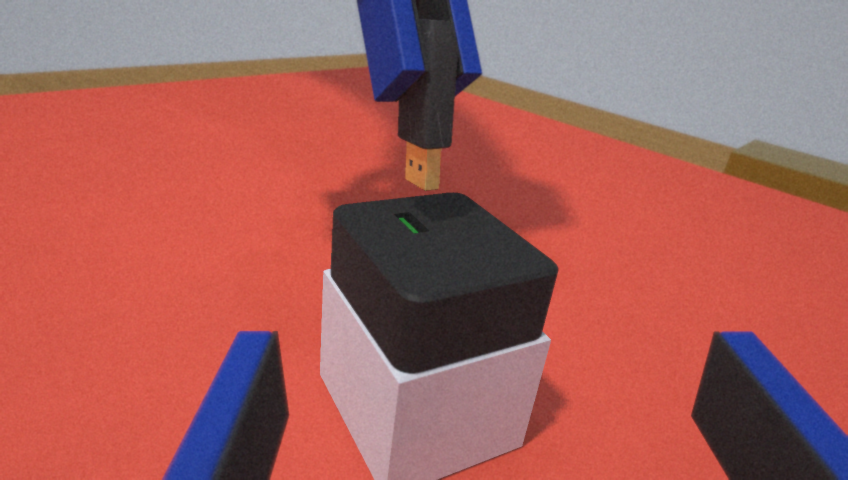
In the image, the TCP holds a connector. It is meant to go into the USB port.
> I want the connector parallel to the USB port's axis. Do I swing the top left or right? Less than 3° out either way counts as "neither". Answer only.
Right
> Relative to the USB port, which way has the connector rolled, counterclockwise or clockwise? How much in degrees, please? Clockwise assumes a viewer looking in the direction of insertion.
0.0°
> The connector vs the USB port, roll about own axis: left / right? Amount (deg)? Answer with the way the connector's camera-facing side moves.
0.0°
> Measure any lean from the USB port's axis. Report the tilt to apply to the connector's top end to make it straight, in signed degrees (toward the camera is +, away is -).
+5.3°
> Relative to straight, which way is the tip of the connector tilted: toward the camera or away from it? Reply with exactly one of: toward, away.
toward
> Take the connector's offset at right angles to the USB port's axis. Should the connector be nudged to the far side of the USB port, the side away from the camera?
No
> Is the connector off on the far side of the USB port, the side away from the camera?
Yes
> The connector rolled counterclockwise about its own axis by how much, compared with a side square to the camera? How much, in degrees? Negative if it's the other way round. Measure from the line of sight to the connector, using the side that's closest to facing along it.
29.5
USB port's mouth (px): (411, 222)
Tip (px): (421, 184)
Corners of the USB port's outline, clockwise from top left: (393, 213), (409, 211), (430, 231), (413, 233)
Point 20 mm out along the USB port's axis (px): (419, 155)
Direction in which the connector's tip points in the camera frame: [-0.05, 0.93, 0.38]
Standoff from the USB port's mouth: 9.9 mm
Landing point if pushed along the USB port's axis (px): (417, 216)
